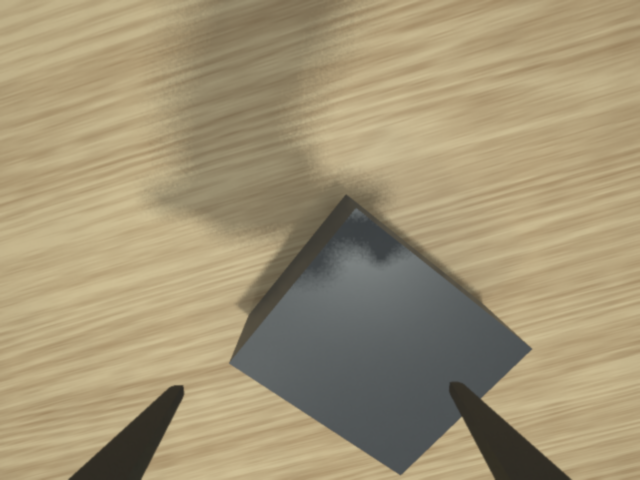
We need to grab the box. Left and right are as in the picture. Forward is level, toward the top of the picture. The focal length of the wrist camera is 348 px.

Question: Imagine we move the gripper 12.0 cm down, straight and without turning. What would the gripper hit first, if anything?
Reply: The box

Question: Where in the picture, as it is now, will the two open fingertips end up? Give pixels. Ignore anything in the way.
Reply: [251, 266] and [380, 265]

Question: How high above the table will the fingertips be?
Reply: 2.6 cm

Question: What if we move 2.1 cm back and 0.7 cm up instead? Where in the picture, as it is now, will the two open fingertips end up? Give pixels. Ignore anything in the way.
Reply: [182, 461] and [451, 457]

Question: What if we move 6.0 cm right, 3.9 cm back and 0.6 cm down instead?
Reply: [368, 470] and [597, 466]
